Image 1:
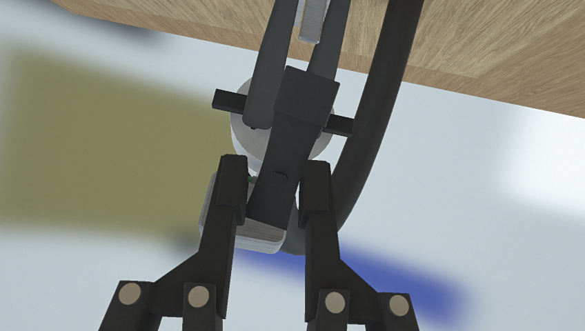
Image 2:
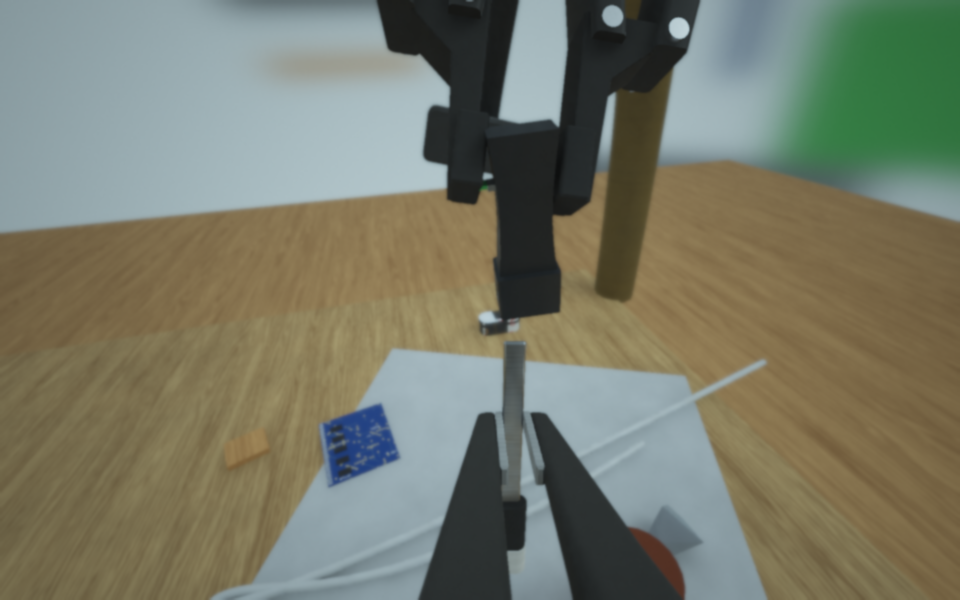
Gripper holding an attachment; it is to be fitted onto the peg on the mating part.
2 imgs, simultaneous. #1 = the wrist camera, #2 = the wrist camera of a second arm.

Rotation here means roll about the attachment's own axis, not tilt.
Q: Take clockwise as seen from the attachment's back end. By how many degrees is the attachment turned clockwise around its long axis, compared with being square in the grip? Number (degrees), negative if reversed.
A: -5
